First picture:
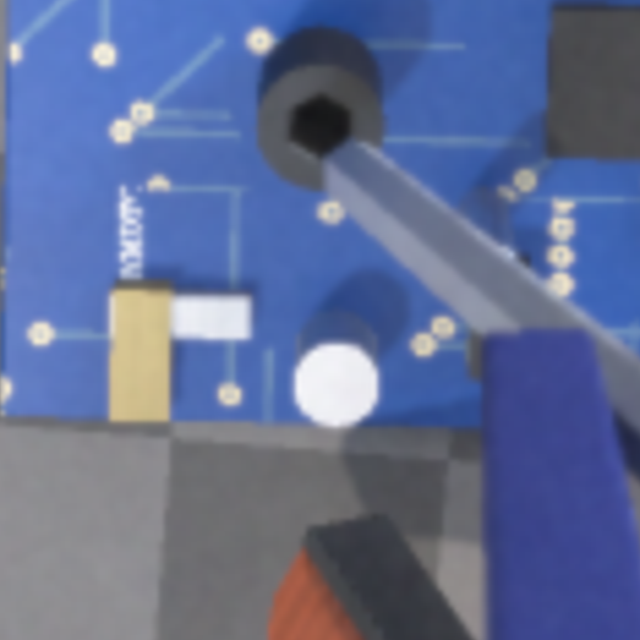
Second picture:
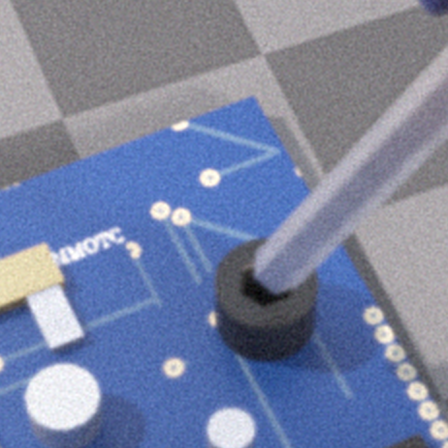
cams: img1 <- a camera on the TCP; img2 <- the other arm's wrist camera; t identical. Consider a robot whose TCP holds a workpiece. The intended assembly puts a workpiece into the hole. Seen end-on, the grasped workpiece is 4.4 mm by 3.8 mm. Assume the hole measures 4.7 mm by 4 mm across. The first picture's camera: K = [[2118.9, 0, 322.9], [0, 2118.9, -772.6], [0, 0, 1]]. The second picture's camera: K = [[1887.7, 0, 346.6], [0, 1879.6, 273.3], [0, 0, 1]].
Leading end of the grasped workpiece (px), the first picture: (352, 171)
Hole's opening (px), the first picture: (320, 128)
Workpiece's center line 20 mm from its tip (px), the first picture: (451, 256)
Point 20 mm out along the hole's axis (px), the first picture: (320, 291)
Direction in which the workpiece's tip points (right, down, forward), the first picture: [-0.27, 0.18, 0.95]
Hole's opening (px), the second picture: (266, 282)
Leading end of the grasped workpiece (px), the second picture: (275, 270)
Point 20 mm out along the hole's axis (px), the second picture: (270, 149)
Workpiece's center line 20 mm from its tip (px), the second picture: (371, 172)
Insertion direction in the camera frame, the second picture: [-0.05, 0.51, 0.86]
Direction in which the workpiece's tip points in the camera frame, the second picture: [-0.38, 0.36, 0.85]
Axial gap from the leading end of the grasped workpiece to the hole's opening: 5.3 mm
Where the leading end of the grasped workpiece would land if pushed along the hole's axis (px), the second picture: (274, 302)
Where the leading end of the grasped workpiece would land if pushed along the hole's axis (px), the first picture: (351, 132)

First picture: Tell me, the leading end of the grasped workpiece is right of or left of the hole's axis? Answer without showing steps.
Right

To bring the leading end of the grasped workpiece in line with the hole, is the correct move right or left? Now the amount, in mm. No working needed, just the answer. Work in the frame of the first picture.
2.1 mm left

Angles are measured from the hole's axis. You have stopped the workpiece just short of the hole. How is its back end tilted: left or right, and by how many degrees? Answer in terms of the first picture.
Right, 16°

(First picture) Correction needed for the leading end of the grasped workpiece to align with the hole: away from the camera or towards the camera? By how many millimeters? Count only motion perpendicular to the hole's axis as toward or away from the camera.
0.3 mm towards

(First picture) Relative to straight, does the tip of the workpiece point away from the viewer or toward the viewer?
away

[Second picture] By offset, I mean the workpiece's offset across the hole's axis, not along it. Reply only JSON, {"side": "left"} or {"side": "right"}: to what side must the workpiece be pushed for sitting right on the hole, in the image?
{"side": "left"}
